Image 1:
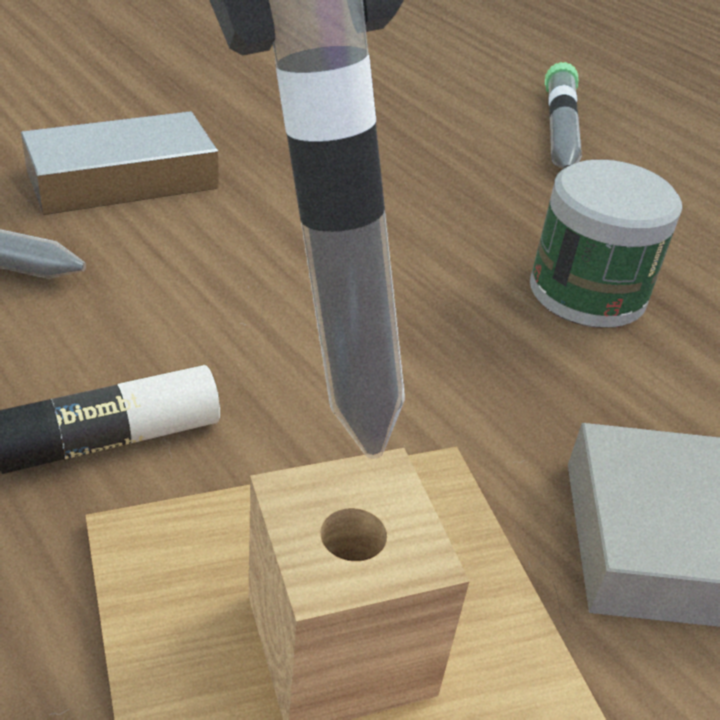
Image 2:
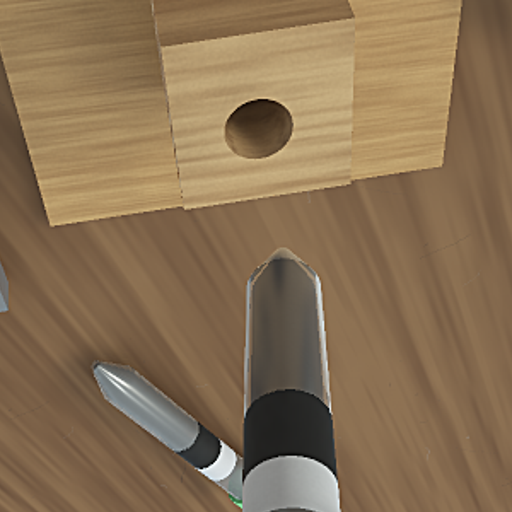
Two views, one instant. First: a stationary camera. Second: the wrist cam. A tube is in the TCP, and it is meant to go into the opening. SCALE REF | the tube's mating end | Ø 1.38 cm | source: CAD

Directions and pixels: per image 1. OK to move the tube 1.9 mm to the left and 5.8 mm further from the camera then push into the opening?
Not yet. Swing the tube's back end 12° to the right and 7° nearer to the camera, pivoting on its tip. Then make that move, and slide it straight in.
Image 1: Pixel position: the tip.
[374, 453]
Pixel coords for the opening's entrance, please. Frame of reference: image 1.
[353, 534]
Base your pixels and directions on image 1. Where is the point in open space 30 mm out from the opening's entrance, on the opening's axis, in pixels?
[366, 437]
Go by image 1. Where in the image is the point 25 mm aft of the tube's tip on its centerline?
[359, 342]
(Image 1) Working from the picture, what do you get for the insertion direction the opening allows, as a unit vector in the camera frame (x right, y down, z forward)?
[-0.09, 0.76, 0.65]
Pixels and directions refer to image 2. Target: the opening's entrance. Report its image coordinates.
[258, 129]
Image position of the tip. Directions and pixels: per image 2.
[282, 255]
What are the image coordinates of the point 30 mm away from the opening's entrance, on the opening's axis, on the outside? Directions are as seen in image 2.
[283, 224]
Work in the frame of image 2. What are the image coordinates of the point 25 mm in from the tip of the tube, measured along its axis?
[284, 330]
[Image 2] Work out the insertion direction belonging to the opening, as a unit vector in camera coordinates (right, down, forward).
[-0.13, -0.78, 0.61]
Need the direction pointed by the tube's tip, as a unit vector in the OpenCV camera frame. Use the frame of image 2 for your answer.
[0.03, -0.66, 0.75]
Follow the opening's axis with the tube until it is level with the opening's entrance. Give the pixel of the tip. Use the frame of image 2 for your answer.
[257, 154]
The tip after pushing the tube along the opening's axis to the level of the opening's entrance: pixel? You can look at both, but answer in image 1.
[359, 556]
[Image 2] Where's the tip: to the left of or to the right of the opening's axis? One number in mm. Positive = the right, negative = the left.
-1.6
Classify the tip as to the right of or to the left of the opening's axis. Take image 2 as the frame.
Left
